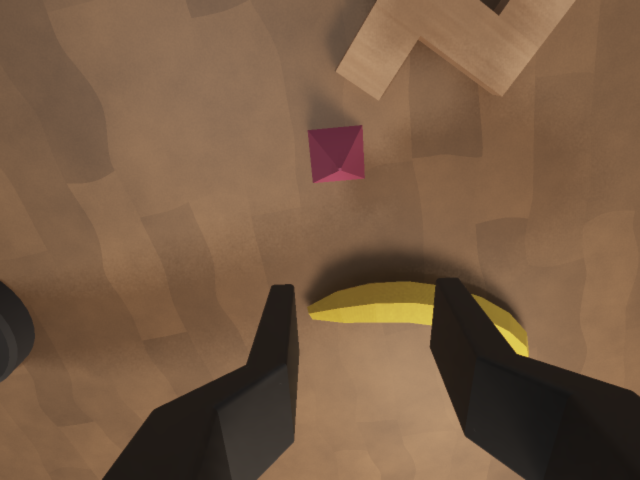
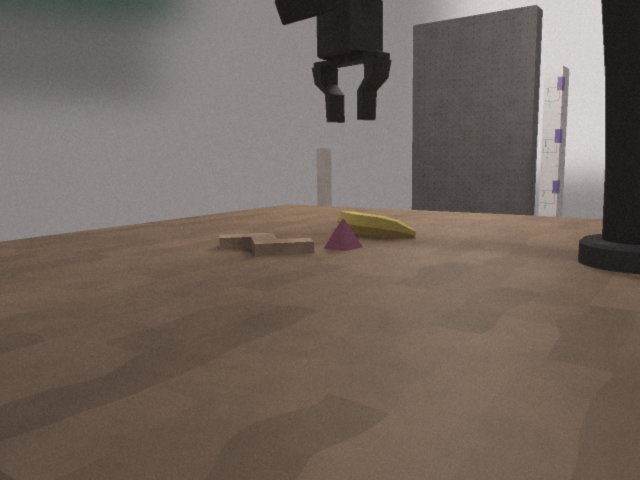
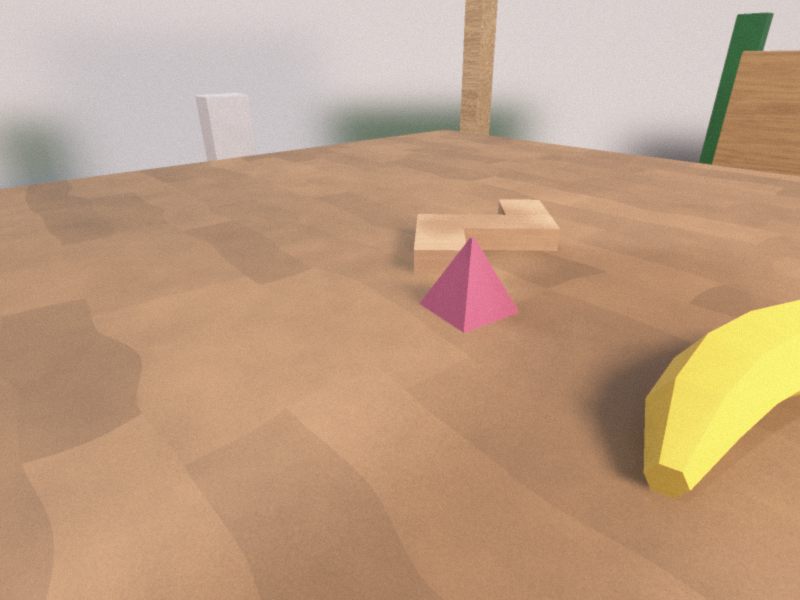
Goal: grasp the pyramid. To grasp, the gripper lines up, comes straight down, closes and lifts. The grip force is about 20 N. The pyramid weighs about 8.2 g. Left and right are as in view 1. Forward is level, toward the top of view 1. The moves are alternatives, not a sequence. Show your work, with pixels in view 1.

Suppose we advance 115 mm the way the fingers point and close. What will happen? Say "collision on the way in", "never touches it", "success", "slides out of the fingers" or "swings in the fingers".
Open fingertips: (306, 189) and (374, 186)
Their height above the table: 14 mm
Way in: clear.
The fingers overlap it by 12 mm from their tips.
Width at the pads: 15 mm
Once gripped, the pads press on it about 25° from head-on.
Weight: about 8.2 g
Center of mass: (337, 158), 5 mm horizontally from the middle of where it's gripped
The pads can hold that.
Answer: success

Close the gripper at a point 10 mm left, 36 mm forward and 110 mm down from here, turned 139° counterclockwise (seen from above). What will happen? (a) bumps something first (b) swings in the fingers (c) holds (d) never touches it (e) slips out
Open fingertips: (291, 92) and (349, 141)
Their height above the table: 19 mm
Way in: a finger hits the pyramid at (341, 167).
Answer: a

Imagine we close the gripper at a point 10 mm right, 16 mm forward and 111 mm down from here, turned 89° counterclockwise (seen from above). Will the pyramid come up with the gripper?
Open fingertips: (362, 122) and (360, 193)
Their height above the table: 18 mm
Way in: clear.
The fingers overlap it by 12 mm from their tips.
Width at the pads: 12 mm
Once gripped, the pads press on it about 25° from head-on.
Weight: about 8.2 g
Center of mass: (337, 158), 3 mm horizontally from the middle of where it's gripped
The pads can hold that.
Answer: Yes.
